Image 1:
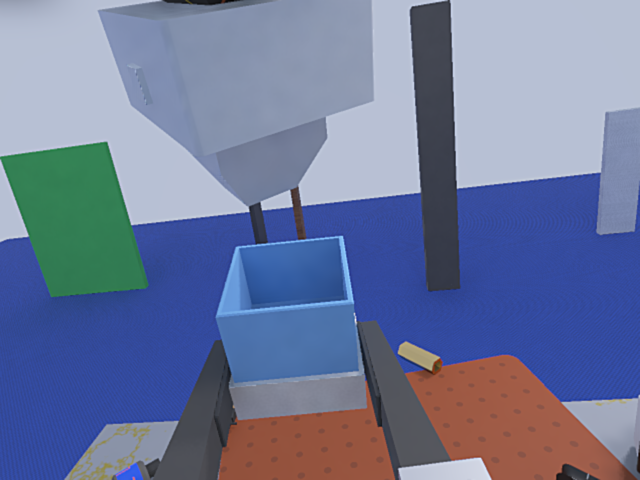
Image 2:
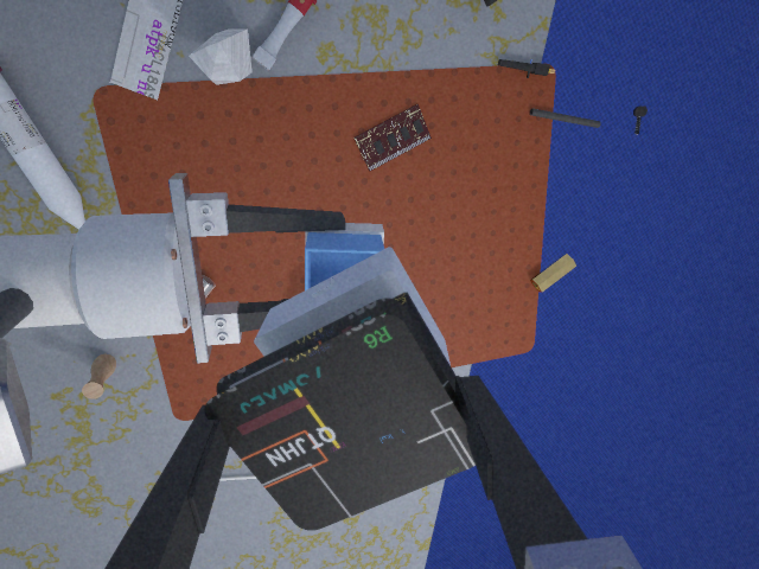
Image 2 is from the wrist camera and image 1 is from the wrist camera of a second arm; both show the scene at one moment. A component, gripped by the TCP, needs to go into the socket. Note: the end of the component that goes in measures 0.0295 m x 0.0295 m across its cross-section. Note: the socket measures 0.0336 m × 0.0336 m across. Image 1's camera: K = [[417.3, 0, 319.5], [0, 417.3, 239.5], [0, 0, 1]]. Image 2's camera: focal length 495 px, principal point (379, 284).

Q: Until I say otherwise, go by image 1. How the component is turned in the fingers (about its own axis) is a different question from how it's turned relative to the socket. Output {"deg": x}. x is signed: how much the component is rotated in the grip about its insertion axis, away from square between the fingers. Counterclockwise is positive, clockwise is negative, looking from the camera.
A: {"deg": 25}
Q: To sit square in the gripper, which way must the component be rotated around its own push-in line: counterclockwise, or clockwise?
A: It must be rotated clockwise, by 25 degrees.
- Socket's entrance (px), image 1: (286, 270)
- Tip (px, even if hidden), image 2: (361, 299)
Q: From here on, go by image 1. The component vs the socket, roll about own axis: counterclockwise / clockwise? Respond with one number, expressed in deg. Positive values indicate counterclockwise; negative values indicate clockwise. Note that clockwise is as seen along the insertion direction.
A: 32
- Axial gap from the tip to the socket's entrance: 24.5 mm
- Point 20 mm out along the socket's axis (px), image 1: (276, 210)
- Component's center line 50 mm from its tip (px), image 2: (353, 363)
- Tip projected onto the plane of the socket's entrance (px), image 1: (273, 259)
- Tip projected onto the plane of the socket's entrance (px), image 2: (359, 277)
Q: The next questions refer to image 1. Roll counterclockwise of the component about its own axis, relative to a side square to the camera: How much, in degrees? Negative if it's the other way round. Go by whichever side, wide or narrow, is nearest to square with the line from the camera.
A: 23
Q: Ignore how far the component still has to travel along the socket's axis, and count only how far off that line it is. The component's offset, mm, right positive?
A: -3.6 mm
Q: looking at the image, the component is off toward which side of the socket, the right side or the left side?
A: the left side
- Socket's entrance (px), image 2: (344, 286)
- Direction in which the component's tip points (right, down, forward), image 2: [0.02, -0.39, 0.92]
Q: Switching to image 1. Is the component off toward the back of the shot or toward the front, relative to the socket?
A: Toward the back
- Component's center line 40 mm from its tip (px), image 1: (228, 32)
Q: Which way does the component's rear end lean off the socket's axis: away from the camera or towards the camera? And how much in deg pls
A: Towards, 5 degrees
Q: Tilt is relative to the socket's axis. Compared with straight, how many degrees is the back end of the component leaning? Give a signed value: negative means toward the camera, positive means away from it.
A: -5°
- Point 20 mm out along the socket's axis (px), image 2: (344, 304)
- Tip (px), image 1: (259, 187)
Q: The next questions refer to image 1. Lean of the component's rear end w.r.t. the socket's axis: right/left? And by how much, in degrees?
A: Left, 1 degree
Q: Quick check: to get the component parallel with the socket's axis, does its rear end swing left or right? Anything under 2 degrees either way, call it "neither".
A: neither
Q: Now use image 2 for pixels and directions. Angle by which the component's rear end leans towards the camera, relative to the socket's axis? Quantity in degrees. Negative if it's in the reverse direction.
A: 0
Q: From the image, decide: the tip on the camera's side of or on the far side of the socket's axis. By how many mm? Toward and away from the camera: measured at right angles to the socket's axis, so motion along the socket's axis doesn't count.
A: Camera's side, 4.0 mm
